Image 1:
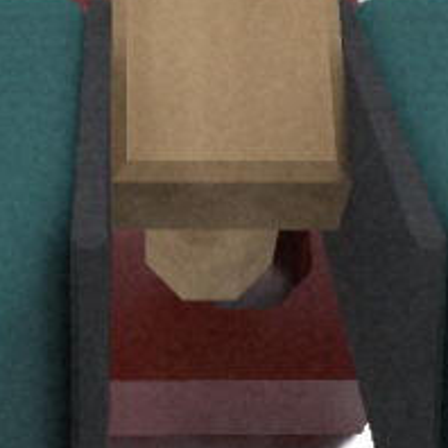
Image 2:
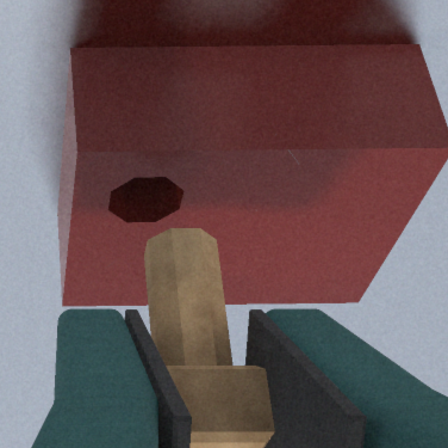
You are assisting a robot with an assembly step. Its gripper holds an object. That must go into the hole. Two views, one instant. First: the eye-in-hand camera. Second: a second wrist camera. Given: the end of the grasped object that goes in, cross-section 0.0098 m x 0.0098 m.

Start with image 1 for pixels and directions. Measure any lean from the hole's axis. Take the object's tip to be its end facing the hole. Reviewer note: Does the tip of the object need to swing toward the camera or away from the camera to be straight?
The tip needs to swing 2° away from the camera.
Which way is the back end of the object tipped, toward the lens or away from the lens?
Away from the lens
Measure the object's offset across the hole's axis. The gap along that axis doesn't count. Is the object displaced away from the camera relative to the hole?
No
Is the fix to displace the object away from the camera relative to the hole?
Yes
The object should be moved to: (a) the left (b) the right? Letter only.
b
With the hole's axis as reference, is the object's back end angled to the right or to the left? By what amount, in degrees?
0 deg
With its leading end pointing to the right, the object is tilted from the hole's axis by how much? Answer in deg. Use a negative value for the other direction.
0
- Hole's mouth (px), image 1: (245, 243)
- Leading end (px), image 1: (208, 238)
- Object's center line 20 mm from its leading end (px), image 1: (219, 139)
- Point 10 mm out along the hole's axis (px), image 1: (251, 205)
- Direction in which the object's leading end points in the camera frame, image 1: [-0.01, 0.56, 0.83]
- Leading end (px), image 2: (179, 247)
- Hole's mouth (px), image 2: (145, 200)
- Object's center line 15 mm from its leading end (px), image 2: (189, 339)
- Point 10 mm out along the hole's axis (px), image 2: (151, 254)
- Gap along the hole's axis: 10.9 mm
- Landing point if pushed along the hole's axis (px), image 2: (171, 188)
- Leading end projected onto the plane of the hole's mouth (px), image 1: (204, 277)
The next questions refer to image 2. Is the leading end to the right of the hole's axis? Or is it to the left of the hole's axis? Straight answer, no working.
Right
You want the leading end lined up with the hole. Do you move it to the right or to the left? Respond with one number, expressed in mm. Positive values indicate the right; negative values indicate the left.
-4.1
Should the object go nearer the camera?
No
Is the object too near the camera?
Yes
